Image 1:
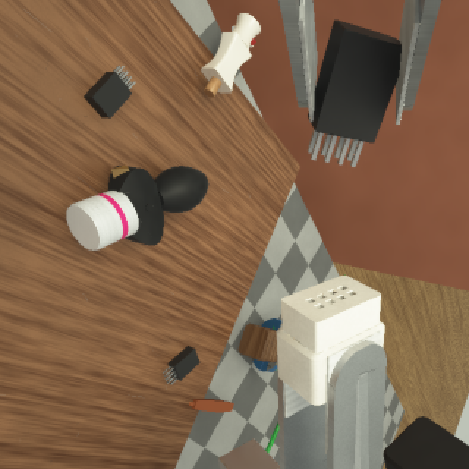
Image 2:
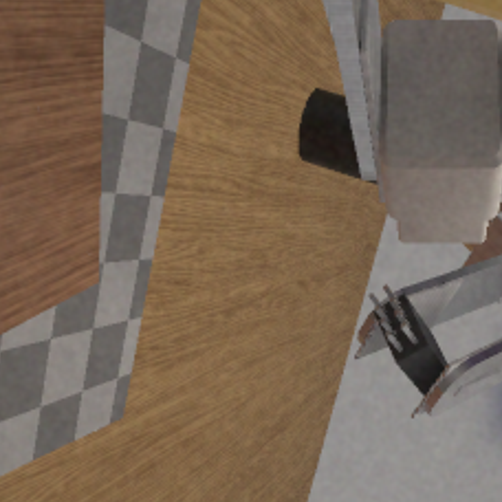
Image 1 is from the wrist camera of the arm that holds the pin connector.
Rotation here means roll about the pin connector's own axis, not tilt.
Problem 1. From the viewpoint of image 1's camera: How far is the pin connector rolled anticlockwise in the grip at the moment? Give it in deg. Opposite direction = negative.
+18
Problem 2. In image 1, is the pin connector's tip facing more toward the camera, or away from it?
away
